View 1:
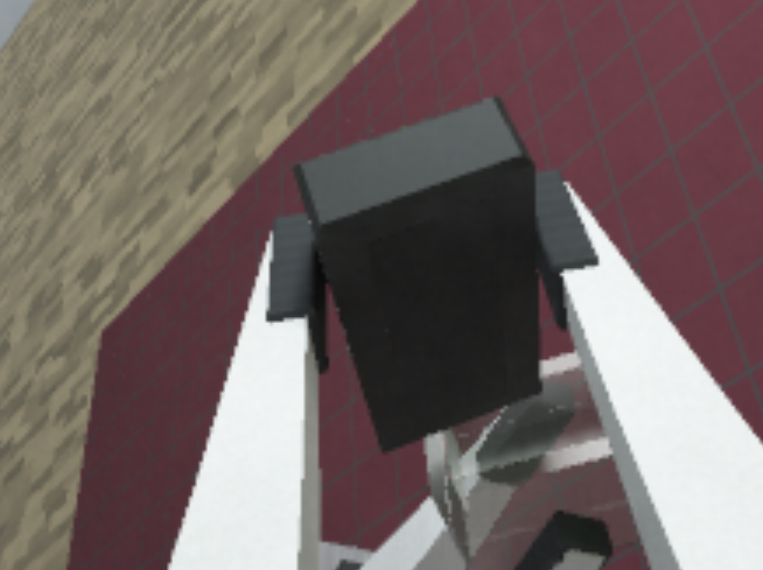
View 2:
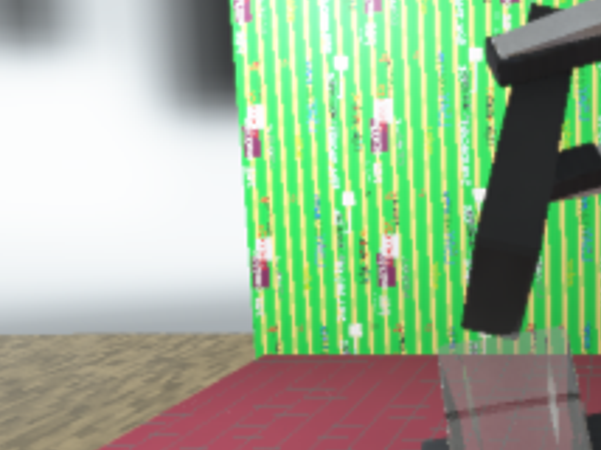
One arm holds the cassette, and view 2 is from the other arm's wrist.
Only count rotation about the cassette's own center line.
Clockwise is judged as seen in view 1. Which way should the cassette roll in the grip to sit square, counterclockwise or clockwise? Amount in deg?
clockwise, 11°
